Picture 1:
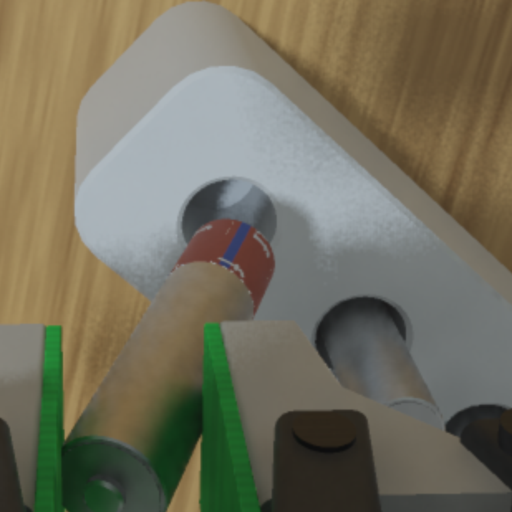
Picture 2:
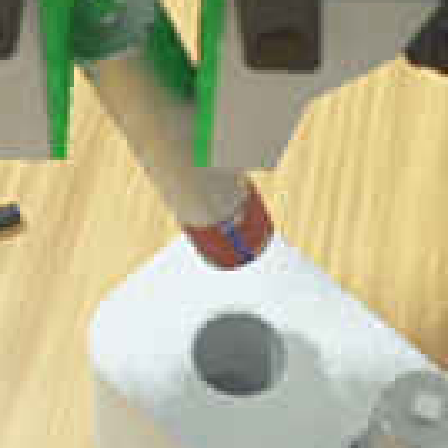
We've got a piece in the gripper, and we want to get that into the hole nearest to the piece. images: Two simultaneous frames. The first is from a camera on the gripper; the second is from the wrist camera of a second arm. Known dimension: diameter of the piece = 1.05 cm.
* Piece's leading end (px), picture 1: [231, 257]
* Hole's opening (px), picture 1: [230, 225]
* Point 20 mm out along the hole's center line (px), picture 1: [249, 294]
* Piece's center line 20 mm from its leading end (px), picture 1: [185, 344]
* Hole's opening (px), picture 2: [239, 350]
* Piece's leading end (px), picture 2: [234, 235]
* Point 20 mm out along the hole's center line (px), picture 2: [253, 278]
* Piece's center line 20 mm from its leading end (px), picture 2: [185, 149]
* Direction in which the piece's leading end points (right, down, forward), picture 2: [0.35, 0.41, 0.84]
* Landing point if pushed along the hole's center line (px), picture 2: [222, 315]
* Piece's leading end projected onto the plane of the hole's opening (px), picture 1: [213, 189]
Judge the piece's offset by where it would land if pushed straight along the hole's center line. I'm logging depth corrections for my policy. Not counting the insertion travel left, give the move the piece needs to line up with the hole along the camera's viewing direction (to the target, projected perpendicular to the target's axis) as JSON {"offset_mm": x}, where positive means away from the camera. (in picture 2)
{"offset_mm": -5}
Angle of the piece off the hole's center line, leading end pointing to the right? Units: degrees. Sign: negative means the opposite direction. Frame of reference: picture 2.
20
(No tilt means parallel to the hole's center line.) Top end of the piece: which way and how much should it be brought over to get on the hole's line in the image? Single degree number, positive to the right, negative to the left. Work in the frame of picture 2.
20°
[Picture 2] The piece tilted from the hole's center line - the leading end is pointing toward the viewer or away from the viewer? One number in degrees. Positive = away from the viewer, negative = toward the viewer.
5
